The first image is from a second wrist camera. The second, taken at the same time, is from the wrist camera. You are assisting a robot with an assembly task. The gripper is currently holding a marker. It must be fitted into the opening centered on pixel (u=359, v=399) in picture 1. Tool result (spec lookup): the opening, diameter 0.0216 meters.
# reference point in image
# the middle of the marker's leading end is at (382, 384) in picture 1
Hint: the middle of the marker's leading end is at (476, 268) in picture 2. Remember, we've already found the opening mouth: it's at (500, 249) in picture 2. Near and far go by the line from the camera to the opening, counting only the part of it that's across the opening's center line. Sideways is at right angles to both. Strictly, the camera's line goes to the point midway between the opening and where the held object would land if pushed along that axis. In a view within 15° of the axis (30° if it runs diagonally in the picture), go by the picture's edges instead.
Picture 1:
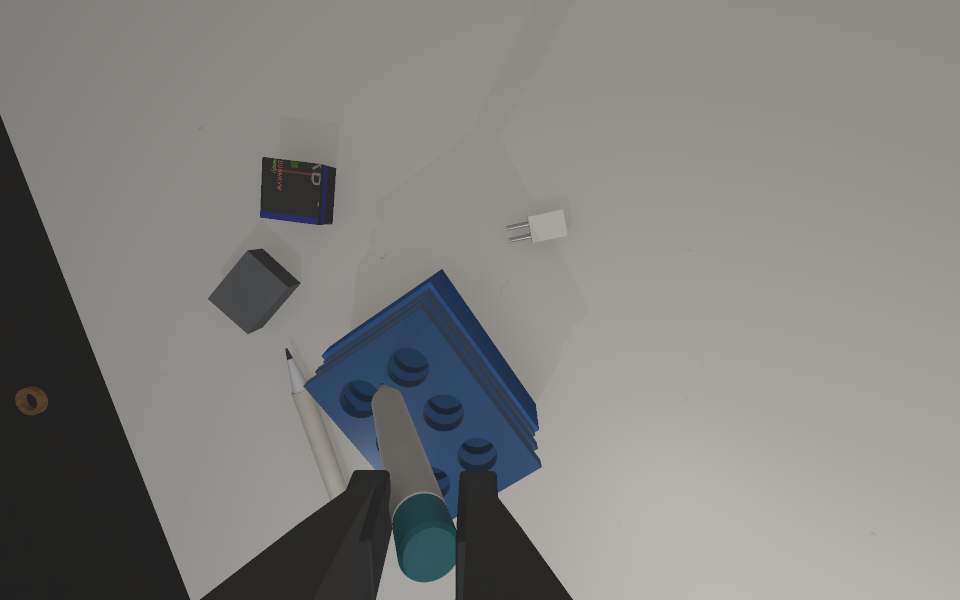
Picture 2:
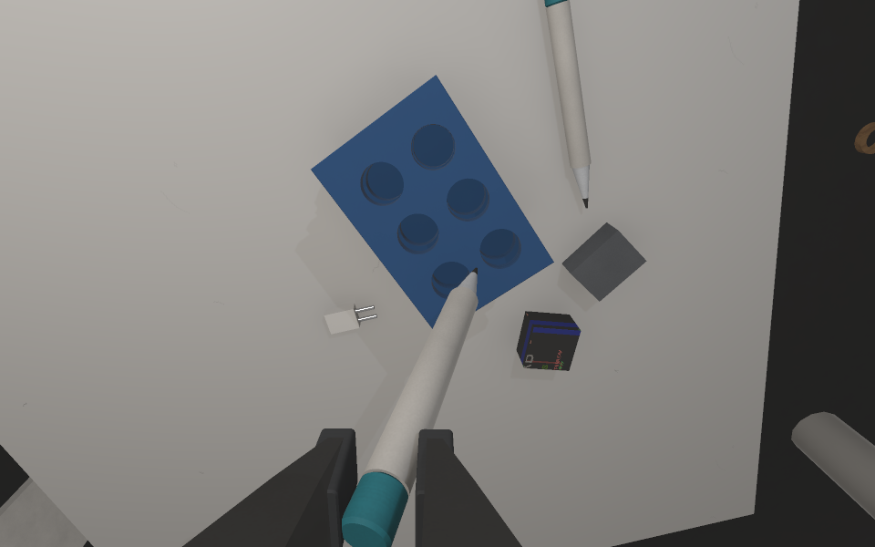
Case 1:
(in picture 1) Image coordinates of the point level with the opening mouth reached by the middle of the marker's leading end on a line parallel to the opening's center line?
(383, 382)
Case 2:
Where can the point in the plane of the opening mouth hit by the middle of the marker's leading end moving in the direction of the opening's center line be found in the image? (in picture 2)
(475, 267)
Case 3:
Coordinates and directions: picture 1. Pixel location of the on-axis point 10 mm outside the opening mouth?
(354, 408)
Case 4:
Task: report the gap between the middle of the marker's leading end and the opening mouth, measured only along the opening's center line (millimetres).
2.7 mm
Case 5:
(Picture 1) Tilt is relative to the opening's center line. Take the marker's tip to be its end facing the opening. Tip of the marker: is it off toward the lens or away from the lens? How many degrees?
Away from the lens, 16.5°
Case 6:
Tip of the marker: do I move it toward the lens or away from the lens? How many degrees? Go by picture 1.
Toward the lens, 16.5°
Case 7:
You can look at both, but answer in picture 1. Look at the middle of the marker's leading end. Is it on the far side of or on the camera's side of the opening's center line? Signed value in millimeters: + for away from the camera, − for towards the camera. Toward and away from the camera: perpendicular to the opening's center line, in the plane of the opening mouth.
-14.4
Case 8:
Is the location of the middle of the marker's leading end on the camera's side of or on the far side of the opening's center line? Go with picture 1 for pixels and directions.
camera's side
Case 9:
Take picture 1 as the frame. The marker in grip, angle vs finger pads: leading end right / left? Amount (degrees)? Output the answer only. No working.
left, 15.4°
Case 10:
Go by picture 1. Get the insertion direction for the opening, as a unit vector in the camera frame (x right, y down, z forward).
[0.00, -0.27, 0.96]
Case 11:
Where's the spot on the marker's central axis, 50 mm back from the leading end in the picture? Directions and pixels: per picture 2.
(453, 322)
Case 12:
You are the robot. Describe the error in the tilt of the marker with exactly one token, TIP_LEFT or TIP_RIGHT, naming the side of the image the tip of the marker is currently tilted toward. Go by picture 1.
TIP_LEFT
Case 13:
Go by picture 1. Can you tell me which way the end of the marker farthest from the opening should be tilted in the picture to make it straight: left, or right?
Left
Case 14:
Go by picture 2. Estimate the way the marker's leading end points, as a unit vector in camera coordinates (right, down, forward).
[0.27, -0.47, 0.84]
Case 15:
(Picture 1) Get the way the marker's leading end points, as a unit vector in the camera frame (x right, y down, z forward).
[-0.27, -0.08, 0.96]
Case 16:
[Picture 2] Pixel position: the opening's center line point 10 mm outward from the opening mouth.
(503, 254)
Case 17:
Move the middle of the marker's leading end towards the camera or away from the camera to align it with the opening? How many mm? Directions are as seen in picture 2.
towards, 3.9 mm
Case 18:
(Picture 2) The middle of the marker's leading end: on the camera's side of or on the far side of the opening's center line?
far side
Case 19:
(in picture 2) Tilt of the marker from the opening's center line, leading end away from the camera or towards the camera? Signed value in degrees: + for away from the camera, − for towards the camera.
-3.3
